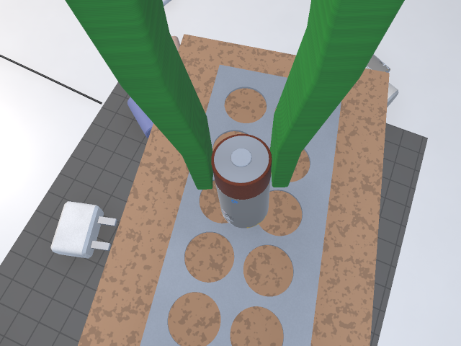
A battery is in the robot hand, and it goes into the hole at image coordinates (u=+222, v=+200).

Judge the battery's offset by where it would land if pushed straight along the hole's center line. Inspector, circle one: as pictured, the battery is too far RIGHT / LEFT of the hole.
Right
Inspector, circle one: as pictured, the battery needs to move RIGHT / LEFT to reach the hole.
Left
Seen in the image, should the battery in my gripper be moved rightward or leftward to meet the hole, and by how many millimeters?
Leftward, 12.3 mm
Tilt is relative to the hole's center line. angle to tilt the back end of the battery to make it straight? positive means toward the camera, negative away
+7°
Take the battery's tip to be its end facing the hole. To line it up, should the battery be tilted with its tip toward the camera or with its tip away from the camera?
Tilt it 7° with its tip away from the camera.
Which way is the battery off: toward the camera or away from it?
Toward the camera, 3.3 mm.
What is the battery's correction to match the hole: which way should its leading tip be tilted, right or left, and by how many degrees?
Left, 5 degrees
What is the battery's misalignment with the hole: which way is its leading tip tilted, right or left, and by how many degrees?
Right, 5 degrees
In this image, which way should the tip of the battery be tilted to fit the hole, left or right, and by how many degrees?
Left, 5 degrees
